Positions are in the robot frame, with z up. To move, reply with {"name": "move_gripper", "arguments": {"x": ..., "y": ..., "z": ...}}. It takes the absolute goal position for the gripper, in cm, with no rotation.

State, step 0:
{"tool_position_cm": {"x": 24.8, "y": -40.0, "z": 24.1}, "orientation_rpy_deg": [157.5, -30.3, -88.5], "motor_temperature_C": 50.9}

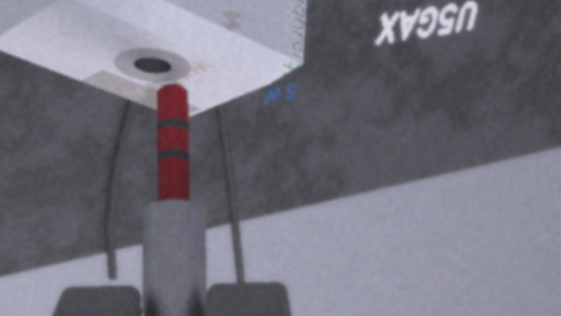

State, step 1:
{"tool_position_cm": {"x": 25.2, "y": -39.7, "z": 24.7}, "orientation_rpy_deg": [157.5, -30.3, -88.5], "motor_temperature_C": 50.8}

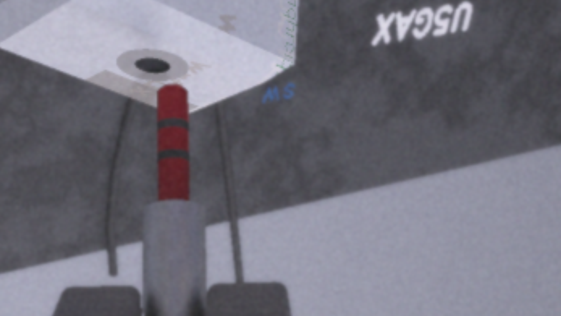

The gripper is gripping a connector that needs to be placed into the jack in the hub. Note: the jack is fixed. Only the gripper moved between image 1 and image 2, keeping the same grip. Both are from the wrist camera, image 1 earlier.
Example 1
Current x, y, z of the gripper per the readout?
{"x": 25.2, "y": -39.7, "z": 24.7}
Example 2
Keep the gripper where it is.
{"name": "move_gripper", "arguments": {"x": 25.2, "y": -39.7, "z": 24.7}}
